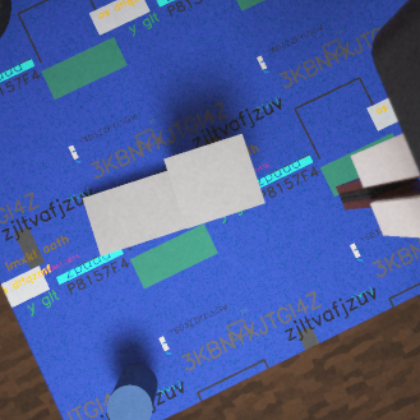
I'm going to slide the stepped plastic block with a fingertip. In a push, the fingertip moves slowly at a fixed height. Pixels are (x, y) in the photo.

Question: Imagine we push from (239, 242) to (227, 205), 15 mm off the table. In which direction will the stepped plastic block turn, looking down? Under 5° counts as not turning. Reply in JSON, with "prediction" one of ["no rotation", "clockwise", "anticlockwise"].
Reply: {"prediction": "anticlockwise"}
